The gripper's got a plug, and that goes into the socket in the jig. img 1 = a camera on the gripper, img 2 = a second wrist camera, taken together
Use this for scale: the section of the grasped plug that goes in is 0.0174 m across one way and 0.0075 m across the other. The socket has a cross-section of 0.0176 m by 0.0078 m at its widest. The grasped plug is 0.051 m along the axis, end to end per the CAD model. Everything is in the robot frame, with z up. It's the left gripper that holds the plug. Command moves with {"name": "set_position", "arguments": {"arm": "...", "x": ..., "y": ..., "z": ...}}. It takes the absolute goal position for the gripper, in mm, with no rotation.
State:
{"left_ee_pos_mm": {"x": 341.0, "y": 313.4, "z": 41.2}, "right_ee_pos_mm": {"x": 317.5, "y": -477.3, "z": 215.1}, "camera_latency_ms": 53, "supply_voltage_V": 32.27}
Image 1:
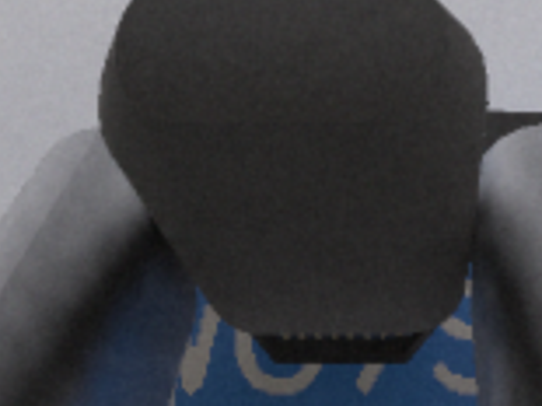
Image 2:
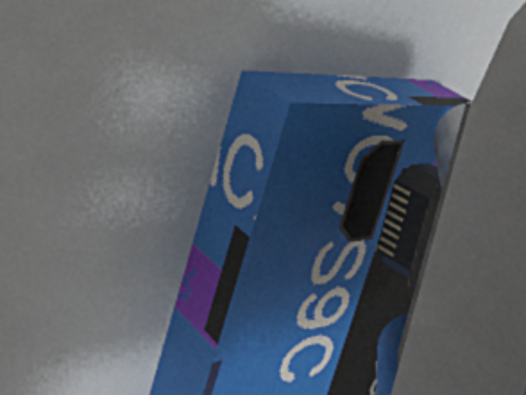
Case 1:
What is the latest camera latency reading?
53 ms
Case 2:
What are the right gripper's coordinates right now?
{"x": 317.5, "y": -477.3, "z": 215.1}
